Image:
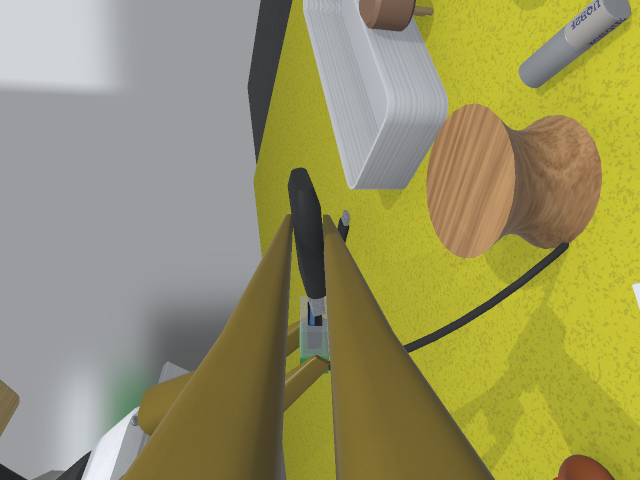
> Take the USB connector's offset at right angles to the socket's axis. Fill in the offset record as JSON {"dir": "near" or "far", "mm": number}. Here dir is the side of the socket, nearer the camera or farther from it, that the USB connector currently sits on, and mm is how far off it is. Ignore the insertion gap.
{"dir": "far", "mm": 2}
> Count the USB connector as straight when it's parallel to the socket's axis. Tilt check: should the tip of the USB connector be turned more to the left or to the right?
left
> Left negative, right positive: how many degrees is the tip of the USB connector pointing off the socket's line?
6°
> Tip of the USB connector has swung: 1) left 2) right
2
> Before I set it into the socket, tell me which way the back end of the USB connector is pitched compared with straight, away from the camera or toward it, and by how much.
Toward the camera by 4°
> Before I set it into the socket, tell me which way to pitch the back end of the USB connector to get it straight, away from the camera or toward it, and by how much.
Away from the camera by 4°
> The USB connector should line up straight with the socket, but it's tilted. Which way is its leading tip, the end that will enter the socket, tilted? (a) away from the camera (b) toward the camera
a
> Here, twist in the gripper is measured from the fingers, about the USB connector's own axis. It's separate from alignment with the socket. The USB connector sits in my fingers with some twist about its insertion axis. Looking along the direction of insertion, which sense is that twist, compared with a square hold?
Counterclockwise
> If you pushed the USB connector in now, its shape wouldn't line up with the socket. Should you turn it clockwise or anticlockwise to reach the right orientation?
Turn it clockwise.
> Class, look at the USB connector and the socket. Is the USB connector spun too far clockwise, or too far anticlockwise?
anticlockwise
